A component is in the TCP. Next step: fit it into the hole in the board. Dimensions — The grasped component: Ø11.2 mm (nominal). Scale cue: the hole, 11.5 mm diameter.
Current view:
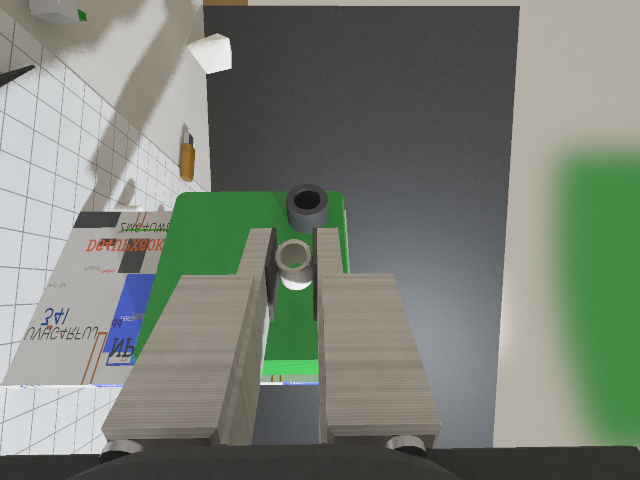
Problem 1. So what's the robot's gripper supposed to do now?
Tilt the component's rear end 5° away from the camera, pivoting on its leading end. Shift the component 5 mm right and 41 mm away from the camera. Then guide it straight in.

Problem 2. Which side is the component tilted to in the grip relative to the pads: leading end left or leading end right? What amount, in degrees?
Right, 1°

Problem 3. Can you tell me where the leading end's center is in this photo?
[296, 274]

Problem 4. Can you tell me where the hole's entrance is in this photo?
[307, 199]

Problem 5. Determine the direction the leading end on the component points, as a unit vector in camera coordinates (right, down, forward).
[0.02, 0.48, 0.88]

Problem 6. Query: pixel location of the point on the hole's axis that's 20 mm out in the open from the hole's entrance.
[305, 164]

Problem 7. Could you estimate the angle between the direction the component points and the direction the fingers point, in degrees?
59°

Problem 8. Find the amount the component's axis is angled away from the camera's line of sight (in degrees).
23°

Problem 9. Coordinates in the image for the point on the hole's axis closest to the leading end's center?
[306, 181]

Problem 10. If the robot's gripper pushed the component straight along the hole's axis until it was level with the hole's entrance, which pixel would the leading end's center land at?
[298, 288]

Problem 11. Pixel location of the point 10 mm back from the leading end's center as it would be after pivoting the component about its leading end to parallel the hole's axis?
[295, 258]

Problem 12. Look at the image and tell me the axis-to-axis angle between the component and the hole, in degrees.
6°
